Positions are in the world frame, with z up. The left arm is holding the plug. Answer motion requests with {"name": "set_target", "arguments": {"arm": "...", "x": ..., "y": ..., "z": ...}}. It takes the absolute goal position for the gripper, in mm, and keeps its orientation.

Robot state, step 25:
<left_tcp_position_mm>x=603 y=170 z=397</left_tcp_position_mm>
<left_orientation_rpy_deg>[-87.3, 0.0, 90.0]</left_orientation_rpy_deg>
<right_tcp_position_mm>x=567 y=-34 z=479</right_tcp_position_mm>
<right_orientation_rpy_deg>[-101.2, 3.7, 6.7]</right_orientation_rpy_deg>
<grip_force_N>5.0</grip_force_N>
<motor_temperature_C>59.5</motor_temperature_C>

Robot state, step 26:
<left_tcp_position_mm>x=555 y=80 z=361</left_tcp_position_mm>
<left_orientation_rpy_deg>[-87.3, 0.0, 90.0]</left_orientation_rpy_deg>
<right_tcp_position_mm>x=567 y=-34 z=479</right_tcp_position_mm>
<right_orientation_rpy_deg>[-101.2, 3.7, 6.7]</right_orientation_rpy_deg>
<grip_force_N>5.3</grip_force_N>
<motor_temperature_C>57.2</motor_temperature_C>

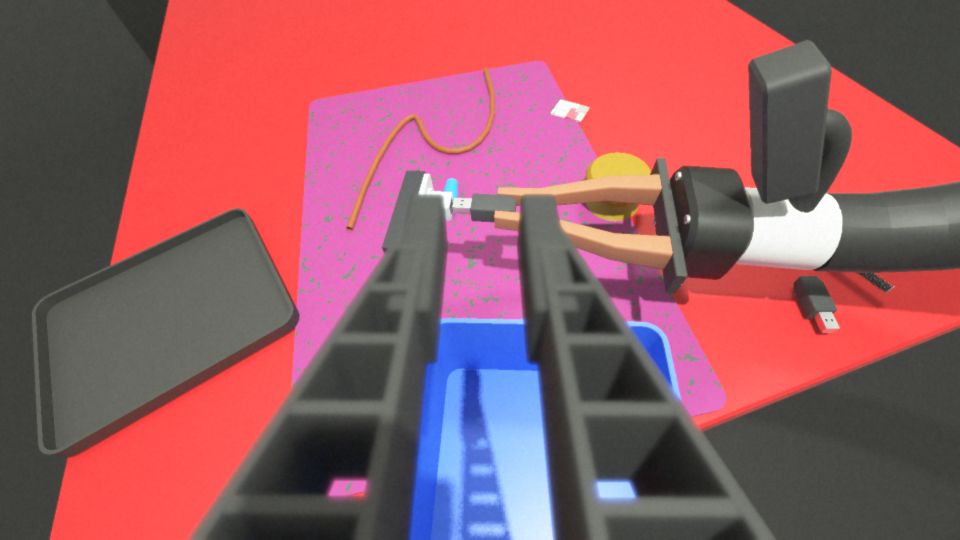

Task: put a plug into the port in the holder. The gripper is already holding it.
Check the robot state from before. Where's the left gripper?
x=555 y=80 z=361
